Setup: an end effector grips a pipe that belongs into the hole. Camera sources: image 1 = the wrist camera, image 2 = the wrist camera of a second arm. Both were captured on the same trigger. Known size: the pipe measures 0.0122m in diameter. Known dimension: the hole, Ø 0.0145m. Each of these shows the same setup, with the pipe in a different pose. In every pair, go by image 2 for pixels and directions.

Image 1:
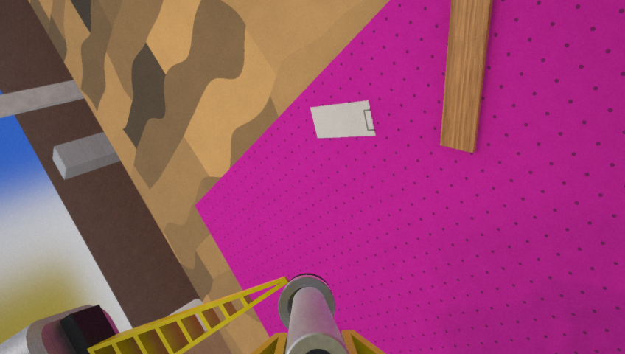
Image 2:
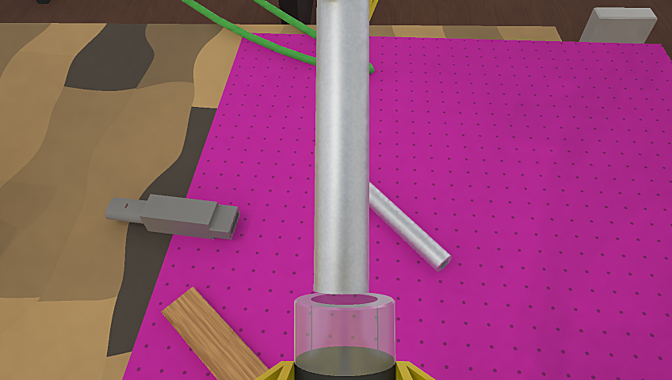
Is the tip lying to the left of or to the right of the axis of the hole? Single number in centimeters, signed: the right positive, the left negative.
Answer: -0.07
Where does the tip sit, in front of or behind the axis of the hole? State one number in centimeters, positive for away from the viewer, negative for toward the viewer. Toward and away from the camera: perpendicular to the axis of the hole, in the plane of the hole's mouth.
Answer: 0.14
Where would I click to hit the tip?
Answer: [341, 290]
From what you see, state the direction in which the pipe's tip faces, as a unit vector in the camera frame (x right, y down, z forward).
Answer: [-0.01, 1.00, -0.09]
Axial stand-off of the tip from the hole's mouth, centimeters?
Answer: 0.16 cm

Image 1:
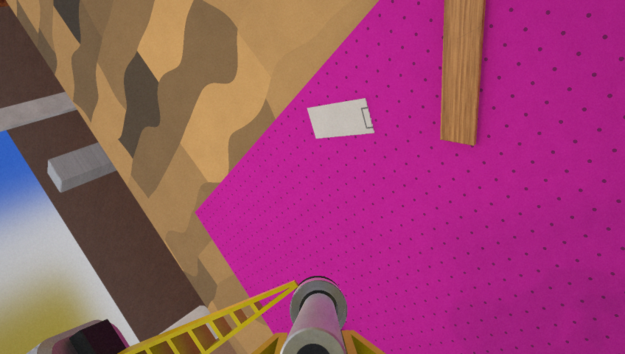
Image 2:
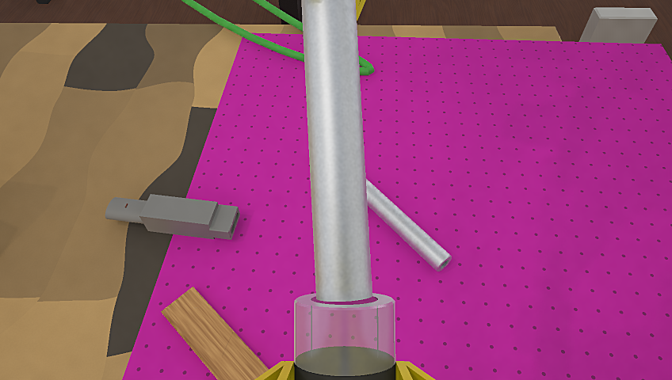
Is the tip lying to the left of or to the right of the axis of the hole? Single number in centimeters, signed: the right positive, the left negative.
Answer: 0.00
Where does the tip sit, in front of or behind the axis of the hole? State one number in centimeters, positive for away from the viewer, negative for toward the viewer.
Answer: 0.00
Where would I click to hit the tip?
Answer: [344, 296]
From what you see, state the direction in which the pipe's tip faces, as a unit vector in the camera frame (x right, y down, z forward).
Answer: [0.05, 1.00, -0.07]
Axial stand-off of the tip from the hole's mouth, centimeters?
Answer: 0.05 cm

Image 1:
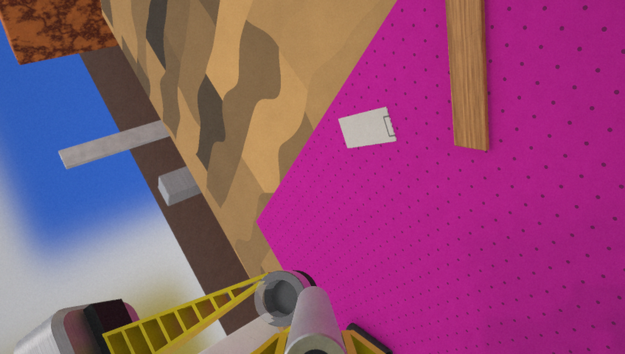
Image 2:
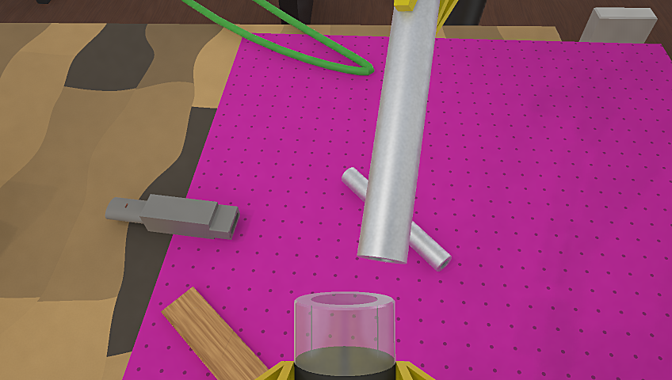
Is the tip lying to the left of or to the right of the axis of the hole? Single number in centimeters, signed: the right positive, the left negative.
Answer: 0.86
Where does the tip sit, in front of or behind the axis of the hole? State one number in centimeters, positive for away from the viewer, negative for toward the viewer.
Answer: 1.26
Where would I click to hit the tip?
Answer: [381, 259]
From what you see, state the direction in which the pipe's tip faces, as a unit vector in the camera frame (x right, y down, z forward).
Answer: [-0.16, 0.96, -0.21]
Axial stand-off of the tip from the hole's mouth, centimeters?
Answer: 0.74 cm
